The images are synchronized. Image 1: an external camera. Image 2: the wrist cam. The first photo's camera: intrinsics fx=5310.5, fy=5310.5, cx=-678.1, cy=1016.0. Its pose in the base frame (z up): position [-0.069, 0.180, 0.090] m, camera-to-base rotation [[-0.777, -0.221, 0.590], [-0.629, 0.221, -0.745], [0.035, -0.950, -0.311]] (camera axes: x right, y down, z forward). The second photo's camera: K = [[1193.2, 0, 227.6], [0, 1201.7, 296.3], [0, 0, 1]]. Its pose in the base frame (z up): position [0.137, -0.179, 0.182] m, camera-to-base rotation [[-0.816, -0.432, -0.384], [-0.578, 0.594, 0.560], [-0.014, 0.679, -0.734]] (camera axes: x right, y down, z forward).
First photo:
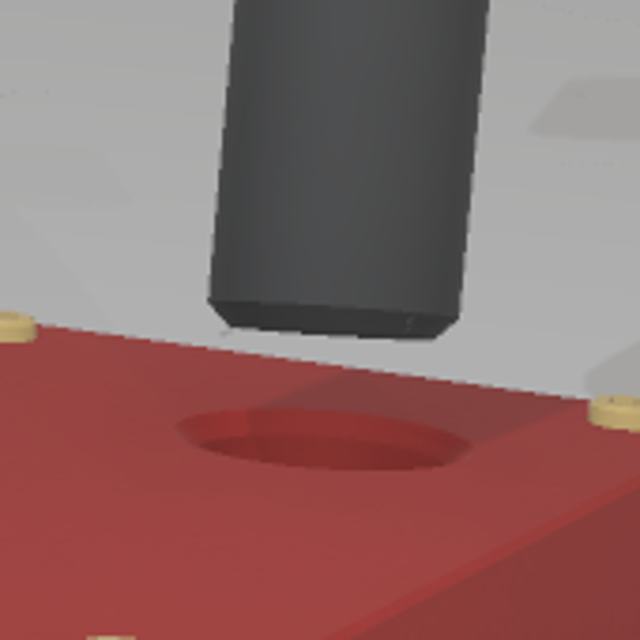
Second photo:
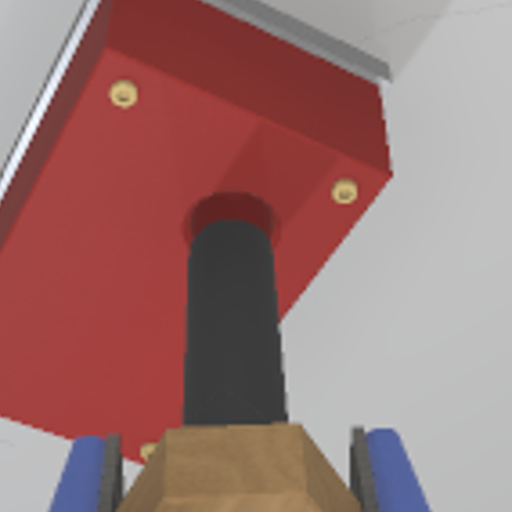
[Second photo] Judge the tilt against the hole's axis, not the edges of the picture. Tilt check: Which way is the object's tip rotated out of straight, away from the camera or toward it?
The tip is rotated 12° away from the camera.
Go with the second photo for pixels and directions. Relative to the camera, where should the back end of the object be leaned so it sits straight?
Away from the camera
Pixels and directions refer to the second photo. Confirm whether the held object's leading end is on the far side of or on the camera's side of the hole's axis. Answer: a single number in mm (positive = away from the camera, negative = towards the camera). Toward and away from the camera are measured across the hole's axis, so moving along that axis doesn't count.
-0.1
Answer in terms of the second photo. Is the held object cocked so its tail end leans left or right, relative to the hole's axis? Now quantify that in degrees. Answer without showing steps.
right, 1°
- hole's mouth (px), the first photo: (323,439)
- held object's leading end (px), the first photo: (330,333)
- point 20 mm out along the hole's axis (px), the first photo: (357,70)
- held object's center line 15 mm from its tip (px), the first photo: (356,53)
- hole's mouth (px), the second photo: (231,230)
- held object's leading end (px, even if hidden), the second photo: (230,253)
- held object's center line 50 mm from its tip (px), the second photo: (235,451)
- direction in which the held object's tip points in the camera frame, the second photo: [-0.01, -0.51, 0.86]
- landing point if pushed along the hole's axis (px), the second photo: (231,229)
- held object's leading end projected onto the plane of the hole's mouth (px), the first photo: (320,438)
